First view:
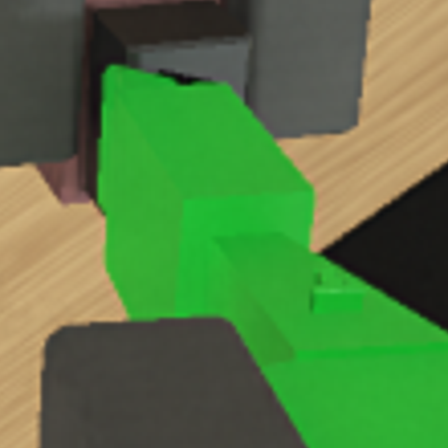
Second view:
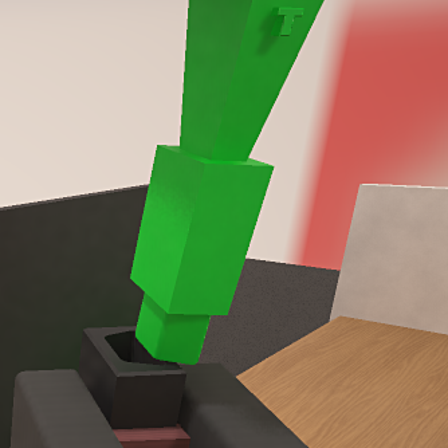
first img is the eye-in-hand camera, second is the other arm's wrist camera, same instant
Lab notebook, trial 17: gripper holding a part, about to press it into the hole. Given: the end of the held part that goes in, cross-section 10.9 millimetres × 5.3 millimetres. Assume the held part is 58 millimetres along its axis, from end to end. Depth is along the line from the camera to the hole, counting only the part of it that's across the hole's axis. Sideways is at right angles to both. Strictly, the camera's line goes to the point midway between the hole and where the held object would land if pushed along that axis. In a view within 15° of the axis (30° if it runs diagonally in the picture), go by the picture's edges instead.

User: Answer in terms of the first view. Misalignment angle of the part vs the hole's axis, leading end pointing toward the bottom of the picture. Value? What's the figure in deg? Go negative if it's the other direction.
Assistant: -0.8
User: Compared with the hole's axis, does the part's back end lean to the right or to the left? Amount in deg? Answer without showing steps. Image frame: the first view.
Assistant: 4.1 degrees left
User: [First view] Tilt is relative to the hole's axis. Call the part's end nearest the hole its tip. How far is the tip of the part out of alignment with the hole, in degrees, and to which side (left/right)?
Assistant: 4.1 degrees, right
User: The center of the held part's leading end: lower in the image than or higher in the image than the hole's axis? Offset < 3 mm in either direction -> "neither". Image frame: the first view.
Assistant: neither
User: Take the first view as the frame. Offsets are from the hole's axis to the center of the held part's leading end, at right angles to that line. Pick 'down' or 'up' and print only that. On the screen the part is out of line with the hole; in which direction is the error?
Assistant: up
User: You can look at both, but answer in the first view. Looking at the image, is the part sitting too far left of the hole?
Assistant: Yes
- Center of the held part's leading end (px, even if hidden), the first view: [136, 132]
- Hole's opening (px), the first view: [185, 139]
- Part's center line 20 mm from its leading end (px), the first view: [213, 256]
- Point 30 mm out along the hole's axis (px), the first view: [356, 331]
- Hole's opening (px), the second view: [131, 347]
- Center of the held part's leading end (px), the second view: [162, 347]
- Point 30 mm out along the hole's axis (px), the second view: [166, 120]
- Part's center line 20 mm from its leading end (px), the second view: [199, 202]
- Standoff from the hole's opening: 0.4 mm
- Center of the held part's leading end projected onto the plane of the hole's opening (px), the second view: [161, 349]
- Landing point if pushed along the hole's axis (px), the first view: [134, 130]
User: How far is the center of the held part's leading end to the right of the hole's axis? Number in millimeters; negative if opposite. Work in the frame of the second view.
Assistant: 3.9
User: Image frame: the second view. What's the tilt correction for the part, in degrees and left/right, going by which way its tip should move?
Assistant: 3.6° right
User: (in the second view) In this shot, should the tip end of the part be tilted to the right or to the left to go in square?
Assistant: It should be tilted to the right.
